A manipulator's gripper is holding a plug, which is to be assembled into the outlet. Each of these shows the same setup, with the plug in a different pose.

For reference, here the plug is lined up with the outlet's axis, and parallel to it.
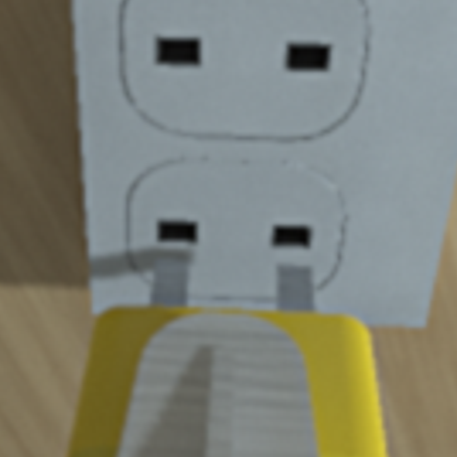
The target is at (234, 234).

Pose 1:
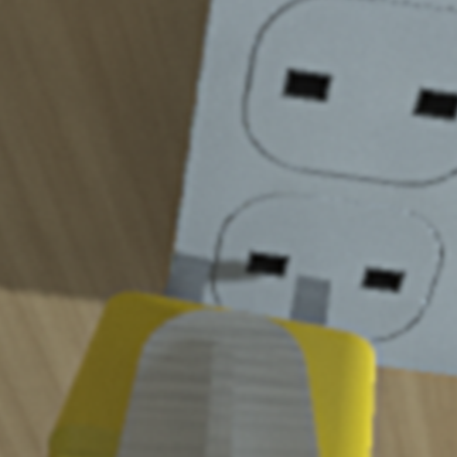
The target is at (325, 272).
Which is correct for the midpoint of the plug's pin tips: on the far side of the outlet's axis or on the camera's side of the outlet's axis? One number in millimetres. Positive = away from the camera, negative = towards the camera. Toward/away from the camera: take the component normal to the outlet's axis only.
-3
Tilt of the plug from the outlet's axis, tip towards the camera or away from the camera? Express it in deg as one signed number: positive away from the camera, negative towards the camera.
+2
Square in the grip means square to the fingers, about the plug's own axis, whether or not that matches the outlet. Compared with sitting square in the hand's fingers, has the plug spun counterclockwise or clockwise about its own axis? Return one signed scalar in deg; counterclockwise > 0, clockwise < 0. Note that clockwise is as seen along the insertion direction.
-3

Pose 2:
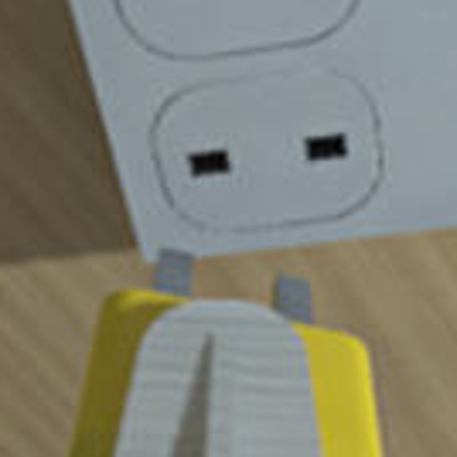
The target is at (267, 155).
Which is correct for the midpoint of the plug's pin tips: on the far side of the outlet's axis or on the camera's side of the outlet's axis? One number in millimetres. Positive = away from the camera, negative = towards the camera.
+16
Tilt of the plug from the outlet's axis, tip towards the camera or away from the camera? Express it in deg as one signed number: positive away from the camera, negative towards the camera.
0
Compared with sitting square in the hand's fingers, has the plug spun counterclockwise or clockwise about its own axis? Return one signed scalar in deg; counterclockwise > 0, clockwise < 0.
-13

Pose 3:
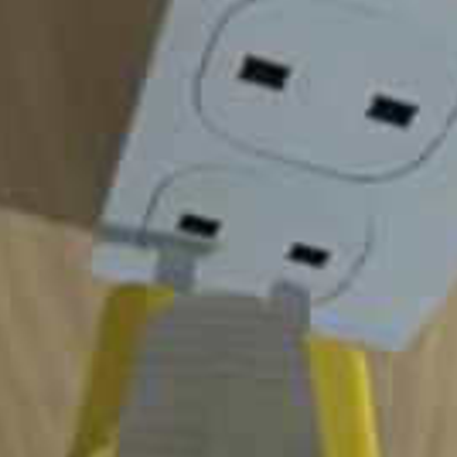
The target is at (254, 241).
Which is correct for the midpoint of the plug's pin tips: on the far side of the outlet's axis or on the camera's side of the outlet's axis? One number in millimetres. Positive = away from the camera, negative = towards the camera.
0
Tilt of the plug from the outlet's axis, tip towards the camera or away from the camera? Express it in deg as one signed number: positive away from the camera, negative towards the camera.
+10
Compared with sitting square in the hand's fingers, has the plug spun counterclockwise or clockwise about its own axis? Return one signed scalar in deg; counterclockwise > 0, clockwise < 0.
-19

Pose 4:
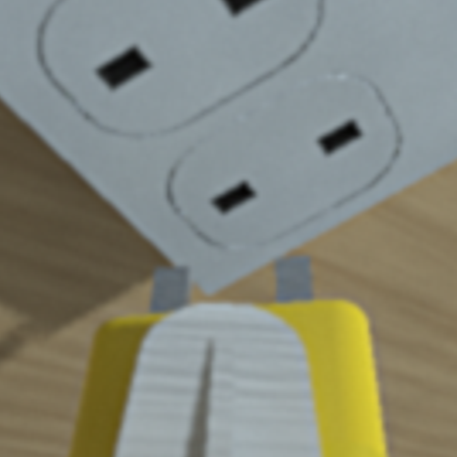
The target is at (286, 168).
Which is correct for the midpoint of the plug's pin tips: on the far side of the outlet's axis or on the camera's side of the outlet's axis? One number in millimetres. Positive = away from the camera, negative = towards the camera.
+11
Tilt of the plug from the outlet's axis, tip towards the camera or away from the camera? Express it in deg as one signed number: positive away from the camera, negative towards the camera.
+16
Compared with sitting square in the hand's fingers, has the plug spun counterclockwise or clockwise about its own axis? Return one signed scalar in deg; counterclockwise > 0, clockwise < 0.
+10

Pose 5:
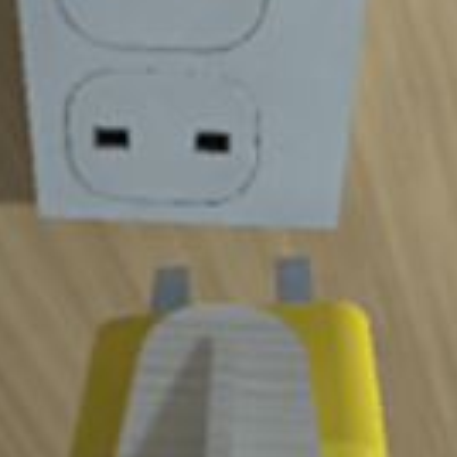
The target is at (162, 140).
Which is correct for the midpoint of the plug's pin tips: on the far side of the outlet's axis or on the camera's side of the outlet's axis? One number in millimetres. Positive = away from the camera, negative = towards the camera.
+1
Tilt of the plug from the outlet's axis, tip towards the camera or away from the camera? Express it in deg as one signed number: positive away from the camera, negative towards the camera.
0
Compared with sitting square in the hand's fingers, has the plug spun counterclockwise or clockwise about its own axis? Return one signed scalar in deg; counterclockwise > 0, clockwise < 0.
+9

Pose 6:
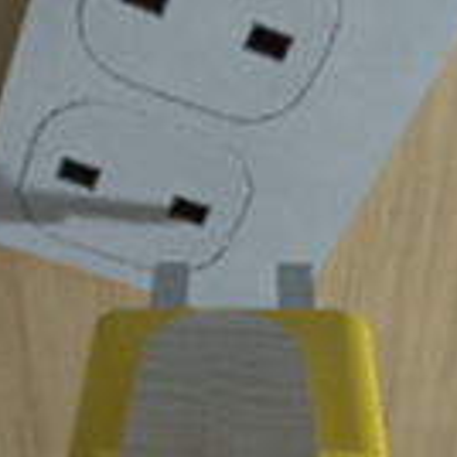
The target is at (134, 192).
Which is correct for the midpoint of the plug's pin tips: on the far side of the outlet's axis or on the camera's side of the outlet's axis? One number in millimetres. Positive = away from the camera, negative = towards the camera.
+6
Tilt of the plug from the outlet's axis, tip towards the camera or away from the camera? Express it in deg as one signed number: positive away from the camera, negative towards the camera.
0
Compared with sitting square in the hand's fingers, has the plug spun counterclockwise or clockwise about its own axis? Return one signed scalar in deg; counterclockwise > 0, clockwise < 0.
+3

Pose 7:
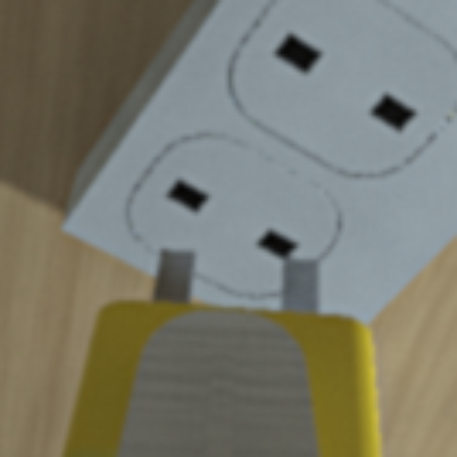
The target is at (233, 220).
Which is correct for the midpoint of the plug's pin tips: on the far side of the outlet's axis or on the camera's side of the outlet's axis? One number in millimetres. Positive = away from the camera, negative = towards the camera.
-7
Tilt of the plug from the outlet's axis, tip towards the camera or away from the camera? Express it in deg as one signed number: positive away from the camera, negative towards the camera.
-3
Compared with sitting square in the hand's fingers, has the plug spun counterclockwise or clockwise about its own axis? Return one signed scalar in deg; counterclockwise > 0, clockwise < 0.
0
